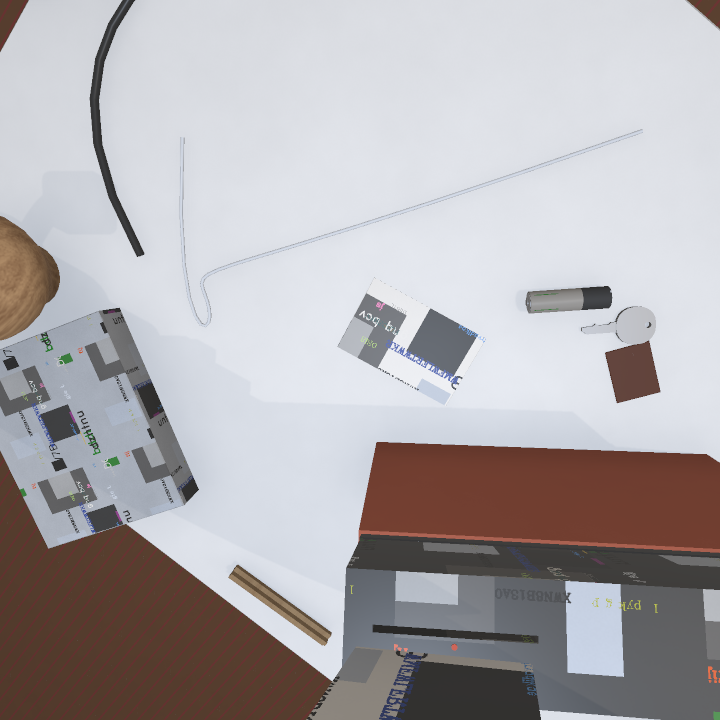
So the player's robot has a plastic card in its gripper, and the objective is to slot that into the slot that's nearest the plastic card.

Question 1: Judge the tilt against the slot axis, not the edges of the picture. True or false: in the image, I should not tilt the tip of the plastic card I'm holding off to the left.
False
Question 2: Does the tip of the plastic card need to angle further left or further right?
Further left
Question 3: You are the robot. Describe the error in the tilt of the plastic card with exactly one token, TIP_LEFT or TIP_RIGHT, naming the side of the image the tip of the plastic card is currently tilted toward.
TIP_RIGHT
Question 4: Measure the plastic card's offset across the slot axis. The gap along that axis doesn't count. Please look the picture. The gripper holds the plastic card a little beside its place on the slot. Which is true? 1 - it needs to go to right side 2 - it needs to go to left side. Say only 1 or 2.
1
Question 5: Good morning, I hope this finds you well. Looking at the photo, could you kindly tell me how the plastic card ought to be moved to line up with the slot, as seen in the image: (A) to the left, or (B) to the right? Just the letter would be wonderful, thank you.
B
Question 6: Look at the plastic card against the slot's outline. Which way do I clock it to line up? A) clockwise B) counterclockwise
A
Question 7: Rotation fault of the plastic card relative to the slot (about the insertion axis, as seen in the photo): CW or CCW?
CCW
